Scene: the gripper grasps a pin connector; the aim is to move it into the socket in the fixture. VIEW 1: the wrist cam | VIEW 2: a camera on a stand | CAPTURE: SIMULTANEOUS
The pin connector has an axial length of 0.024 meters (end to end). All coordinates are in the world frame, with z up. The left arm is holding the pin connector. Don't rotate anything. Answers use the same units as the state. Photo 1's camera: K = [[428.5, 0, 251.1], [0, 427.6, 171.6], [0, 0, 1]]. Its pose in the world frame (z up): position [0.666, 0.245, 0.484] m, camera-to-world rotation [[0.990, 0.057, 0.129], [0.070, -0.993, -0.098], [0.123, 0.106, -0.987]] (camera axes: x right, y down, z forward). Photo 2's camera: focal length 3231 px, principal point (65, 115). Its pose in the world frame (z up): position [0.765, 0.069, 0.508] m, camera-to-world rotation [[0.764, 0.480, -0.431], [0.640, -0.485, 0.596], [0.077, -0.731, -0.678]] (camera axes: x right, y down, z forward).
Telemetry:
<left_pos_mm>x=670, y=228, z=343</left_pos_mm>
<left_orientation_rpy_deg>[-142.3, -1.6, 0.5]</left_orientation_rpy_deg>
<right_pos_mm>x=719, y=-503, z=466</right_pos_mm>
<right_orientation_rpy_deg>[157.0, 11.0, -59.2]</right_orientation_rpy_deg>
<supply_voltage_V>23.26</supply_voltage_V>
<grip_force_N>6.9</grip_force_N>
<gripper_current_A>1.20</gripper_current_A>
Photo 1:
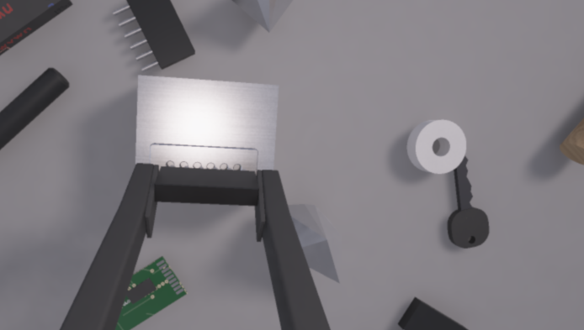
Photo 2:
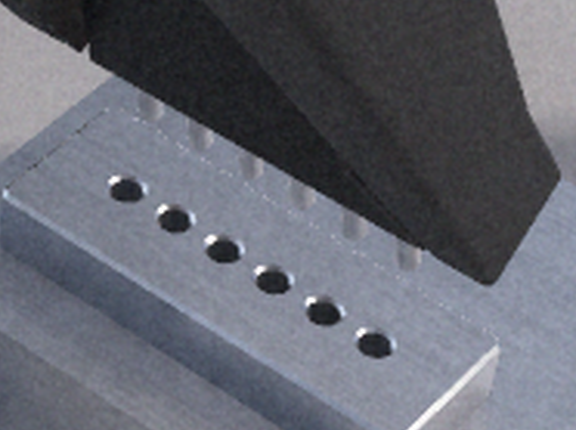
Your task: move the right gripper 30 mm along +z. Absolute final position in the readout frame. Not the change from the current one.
x=719, y=-503, z=496
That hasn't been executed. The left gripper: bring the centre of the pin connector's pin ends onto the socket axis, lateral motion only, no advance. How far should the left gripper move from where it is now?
x=-1, y=0, z=0
